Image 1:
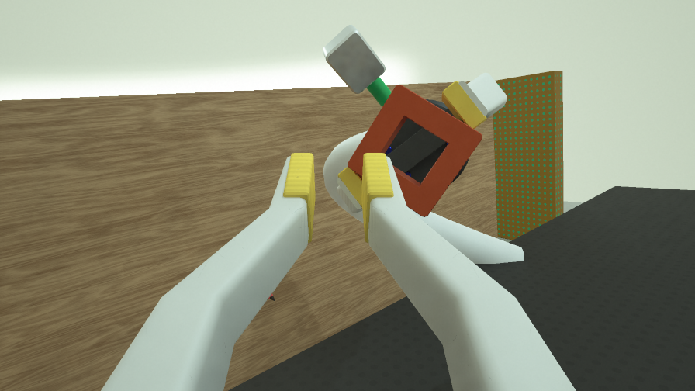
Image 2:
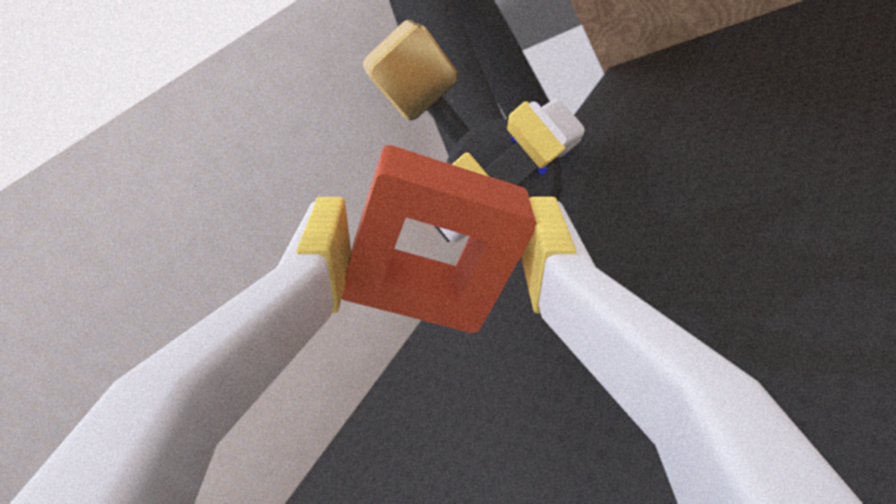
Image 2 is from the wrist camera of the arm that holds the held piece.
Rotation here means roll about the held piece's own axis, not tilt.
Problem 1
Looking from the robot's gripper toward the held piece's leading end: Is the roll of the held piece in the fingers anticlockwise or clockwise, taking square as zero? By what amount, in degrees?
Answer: Clockwise, 19°

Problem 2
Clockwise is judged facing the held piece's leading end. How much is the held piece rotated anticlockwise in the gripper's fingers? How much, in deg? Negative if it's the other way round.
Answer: 19

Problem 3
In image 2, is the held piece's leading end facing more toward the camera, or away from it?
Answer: Away

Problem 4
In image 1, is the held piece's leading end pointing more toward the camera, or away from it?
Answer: Toward

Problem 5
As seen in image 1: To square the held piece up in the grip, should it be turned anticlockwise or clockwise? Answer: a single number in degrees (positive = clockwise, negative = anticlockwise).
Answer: 19

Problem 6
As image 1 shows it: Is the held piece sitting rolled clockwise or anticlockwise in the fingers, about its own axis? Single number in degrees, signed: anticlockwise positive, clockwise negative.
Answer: 19
